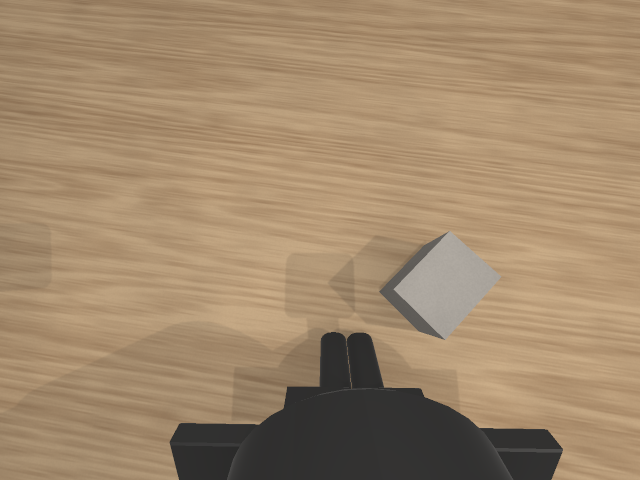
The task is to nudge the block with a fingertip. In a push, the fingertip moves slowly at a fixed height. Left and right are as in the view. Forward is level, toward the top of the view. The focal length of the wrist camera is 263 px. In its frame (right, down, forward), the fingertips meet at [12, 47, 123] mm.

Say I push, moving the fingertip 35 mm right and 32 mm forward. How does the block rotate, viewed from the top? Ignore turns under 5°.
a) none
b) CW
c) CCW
b

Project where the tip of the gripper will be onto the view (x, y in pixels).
[416, 271]

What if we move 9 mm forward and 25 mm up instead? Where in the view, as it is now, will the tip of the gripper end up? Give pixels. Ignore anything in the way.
[350, 322]
